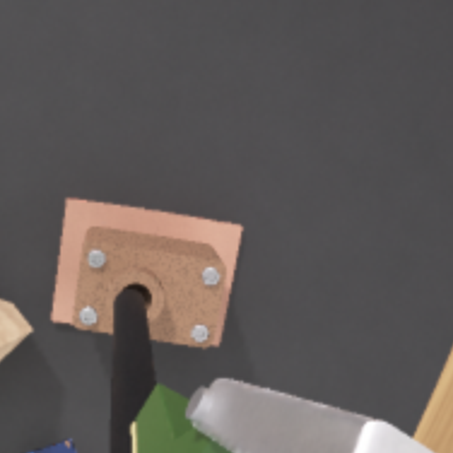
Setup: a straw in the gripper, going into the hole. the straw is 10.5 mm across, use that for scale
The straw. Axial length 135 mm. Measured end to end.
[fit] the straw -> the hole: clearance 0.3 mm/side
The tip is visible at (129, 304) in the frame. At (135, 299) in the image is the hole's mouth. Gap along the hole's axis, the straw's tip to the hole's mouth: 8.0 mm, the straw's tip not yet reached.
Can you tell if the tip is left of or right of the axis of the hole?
left
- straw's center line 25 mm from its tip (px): (130, 326)
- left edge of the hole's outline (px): (118, 298)
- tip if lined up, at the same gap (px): (136, 305)
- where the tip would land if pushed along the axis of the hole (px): (129, 298)
